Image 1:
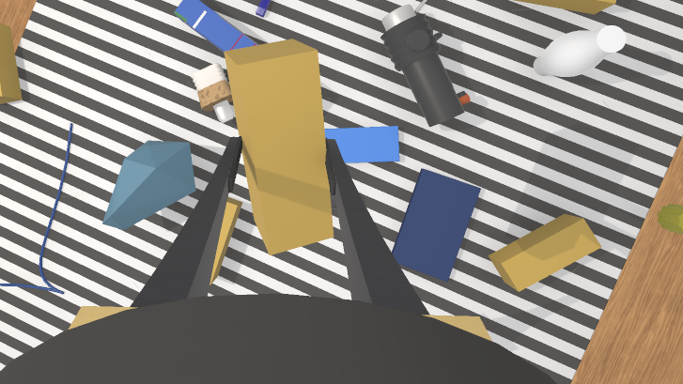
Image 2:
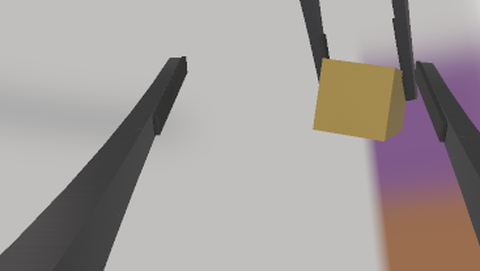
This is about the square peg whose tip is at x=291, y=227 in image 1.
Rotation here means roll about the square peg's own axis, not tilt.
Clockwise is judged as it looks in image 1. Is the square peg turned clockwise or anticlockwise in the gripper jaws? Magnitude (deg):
anticlockwise, 17°

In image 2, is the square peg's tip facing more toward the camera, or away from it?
toward

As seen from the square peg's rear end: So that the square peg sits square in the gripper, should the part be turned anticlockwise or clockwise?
clockwise

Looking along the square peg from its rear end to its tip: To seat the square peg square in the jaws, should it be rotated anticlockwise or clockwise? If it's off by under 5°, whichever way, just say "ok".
clockwise
